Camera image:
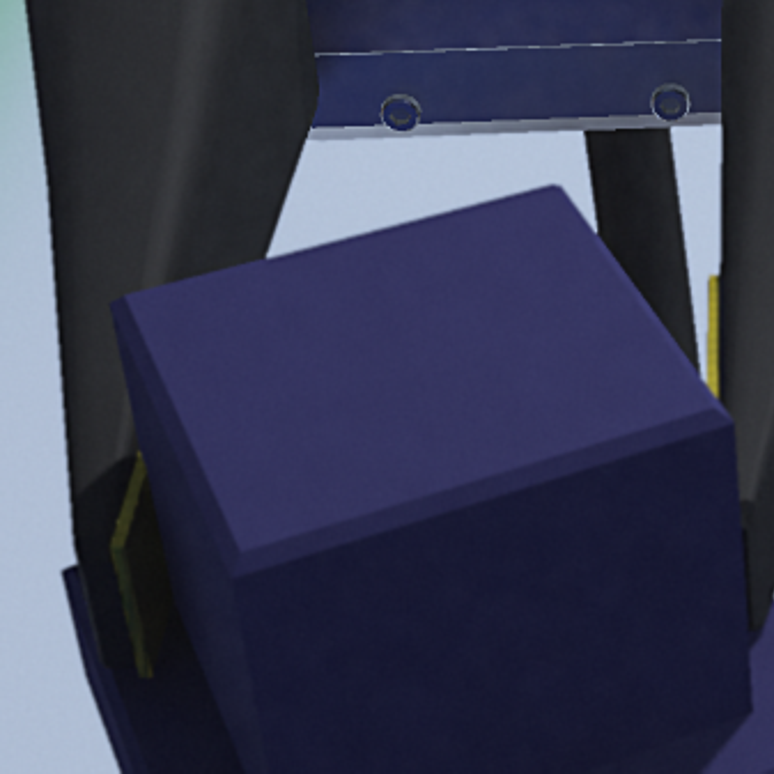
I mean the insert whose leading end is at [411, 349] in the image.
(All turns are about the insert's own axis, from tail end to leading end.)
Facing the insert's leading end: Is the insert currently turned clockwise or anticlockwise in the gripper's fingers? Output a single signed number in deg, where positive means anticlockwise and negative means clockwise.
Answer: 23
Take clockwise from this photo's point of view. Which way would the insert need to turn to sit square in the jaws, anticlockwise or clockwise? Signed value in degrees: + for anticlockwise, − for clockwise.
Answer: -23
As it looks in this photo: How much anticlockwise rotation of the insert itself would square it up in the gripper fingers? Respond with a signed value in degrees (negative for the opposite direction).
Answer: -23
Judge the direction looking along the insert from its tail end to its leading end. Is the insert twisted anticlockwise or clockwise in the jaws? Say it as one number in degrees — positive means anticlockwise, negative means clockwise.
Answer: -23
